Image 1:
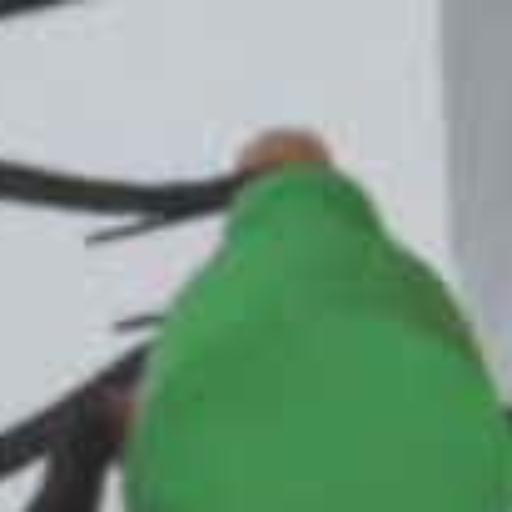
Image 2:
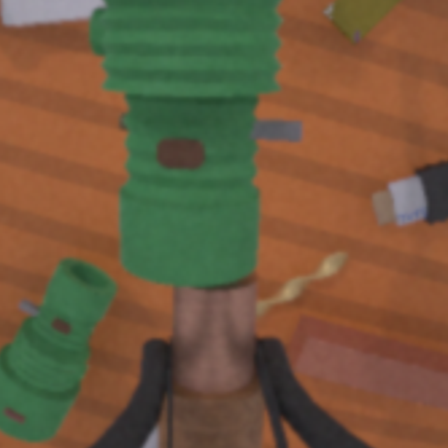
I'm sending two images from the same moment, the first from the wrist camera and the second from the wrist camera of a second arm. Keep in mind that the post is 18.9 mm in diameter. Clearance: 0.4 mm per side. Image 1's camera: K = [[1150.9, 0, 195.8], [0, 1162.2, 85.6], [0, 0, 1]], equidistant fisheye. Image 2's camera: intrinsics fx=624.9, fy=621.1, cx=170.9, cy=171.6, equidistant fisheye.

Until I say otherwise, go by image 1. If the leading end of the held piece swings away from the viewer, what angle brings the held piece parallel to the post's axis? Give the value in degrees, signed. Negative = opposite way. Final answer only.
0

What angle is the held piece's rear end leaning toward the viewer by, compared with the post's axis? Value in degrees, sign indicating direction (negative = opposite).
0

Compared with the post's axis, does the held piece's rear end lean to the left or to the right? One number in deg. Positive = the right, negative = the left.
-2

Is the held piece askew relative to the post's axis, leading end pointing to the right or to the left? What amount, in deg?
2 deg right

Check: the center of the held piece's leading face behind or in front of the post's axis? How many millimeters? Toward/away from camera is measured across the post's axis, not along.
5.8 mm in front

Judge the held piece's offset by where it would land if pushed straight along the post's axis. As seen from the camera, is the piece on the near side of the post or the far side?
near
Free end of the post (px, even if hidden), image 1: (300, 267)
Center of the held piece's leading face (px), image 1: (302, 242)
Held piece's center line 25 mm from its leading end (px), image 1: (306, 292)
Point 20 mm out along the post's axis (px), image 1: (307, 306)
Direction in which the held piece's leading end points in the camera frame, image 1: [0.06, -0.19, 0.98]
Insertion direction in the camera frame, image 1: [0.02, -0.18, 0.98]
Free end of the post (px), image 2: (215, 275)
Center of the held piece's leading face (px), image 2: (188, 260)
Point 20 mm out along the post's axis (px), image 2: (217, 186)
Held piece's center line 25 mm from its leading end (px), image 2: (190, 148)
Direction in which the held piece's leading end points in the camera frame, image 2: [-0.01, 0.97, 0.23]
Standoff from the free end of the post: 3.0 mm
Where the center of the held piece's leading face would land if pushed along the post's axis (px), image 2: (188, 272)
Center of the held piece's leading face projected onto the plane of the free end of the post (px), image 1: (301, 237)
